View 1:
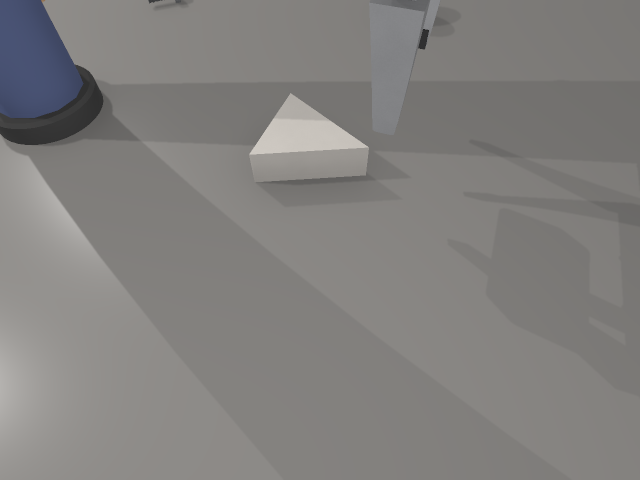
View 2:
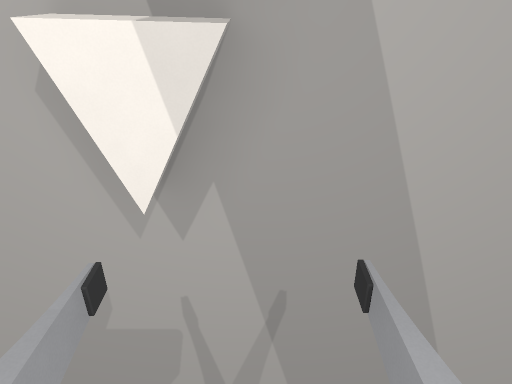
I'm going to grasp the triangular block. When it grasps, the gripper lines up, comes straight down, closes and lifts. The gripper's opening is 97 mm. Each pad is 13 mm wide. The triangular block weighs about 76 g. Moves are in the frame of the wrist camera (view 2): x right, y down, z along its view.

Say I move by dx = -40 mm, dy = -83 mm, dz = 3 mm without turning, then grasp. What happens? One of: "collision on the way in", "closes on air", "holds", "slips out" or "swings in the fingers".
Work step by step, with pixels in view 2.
Open fingertips: (8, 62) and (253, 60)
Their height above the table: 15 mm
Way in: clear.
The fingers overlap it by 14 mm from their tips.
Width at the pads: 64 mm
Once gripped, the pads press on it about 25° from head-on.
Weight: about 76 g
Center of mass: (139, 87), 10 mm horizontally from the middle of where it's gripped
The pads can hold that.
Answer: holds
